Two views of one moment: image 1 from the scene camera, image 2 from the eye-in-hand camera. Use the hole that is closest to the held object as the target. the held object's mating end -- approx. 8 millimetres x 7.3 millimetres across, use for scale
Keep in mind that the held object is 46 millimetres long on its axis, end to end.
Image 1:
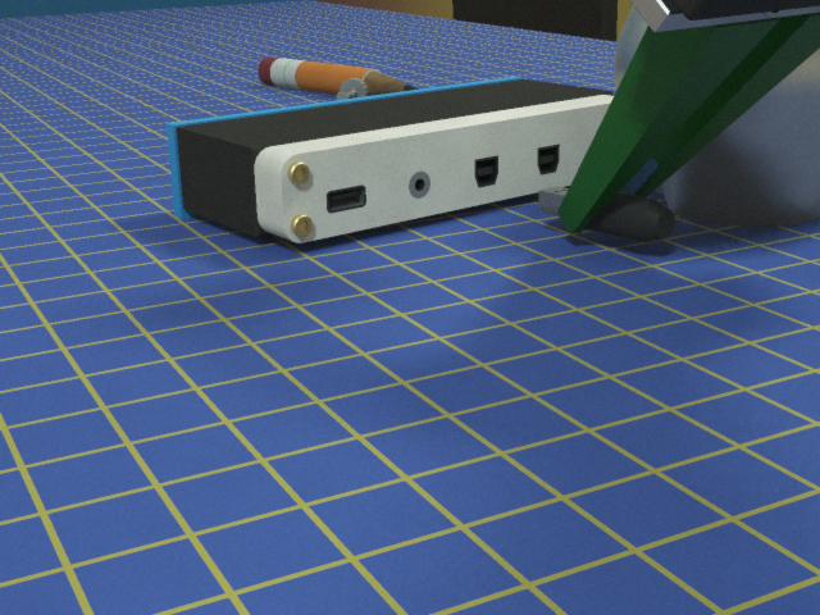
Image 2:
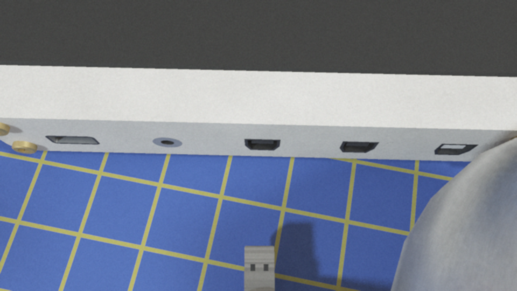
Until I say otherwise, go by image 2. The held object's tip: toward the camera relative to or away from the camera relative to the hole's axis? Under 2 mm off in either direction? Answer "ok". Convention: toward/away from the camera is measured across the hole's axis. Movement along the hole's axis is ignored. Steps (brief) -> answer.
Image 2: tip at (259, 247), hole at (262, 144)
Image 1: tip at (547, 199), hole at (486, 171)
Let g be the gap along the axis, d the offset away from image 2's camera, and s the offset to the right in image 2
s ≈ -0.1 mm
In image 2 it looks 28.6 mm out along the axis: 0.94 g + 0.34 d = 28.6
In image 1 it looks 4.1 mm across the axis (down is positive): 0.95 d - 0.31 s = 4.1
Solving: g = 28.9 mm, d = 4.3 mm
Answer: Away

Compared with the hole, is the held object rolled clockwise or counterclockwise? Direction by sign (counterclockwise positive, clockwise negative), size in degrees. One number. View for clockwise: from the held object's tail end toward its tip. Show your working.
Across its tip, its midline runs from (245, 247) to (273, 247)
Matched to the hole, that would run from (245, 247) to (273, 247)
So it's rolled about 0°
Answer: 0
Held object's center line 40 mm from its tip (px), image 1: (648, 220)
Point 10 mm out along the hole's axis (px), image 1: (507, 176)
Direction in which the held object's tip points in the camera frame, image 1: [-0.63, -0.22, 0.75]
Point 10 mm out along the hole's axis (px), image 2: (261, 178)
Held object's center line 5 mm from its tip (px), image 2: (259, 266)
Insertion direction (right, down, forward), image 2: [0.03, -0.94, 0.34]
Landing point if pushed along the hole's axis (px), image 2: (261, 149)
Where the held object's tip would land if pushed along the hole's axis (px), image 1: (486, 184)
